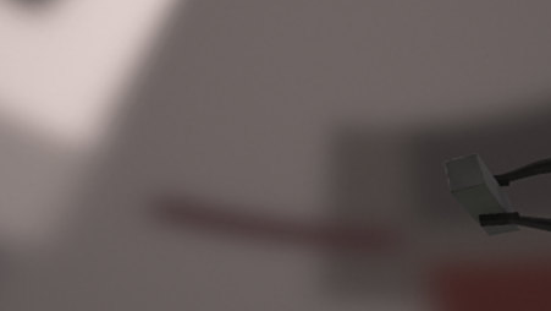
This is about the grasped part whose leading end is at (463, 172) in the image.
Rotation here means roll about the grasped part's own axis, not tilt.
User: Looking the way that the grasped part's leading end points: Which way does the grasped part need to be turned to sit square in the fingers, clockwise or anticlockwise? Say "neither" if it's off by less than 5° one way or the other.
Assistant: neither
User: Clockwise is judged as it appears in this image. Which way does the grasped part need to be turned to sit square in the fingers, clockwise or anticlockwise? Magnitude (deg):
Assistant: Clockwise, 2.2°
